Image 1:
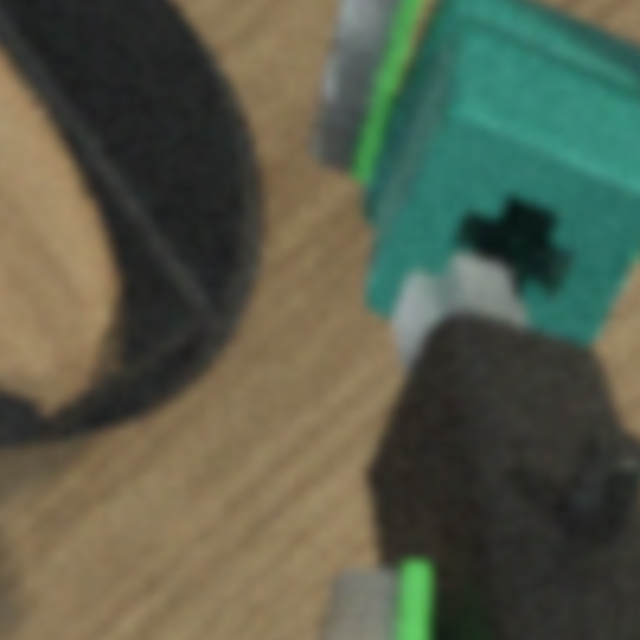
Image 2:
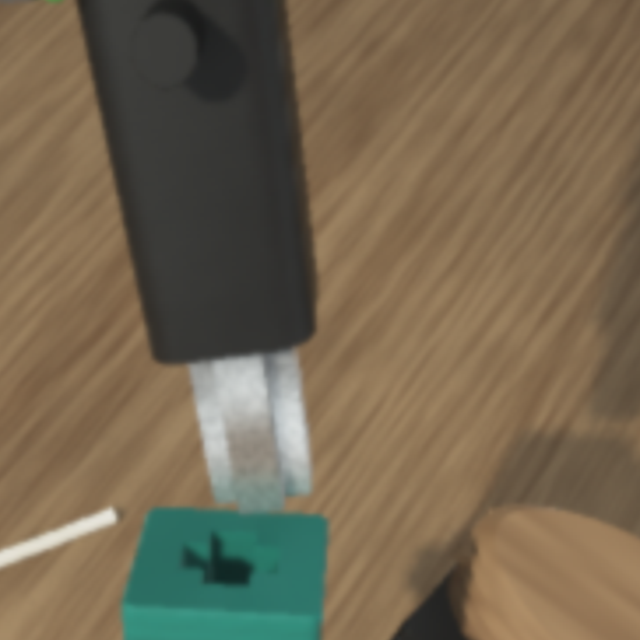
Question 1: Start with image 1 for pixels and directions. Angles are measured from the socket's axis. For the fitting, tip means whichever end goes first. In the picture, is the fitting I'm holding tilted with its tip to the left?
Yes

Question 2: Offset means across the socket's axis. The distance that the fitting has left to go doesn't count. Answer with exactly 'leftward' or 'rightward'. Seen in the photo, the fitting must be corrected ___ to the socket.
rightward

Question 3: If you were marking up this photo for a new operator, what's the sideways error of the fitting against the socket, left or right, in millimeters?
Left, 3.8 mm

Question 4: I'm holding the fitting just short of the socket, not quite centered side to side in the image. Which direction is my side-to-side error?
Leftward.

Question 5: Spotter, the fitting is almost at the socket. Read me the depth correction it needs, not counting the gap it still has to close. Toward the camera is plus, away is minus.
+1.9 mm

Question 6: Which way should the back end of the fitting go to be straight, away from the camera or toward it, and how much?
Toward the camera, 3 degrees.
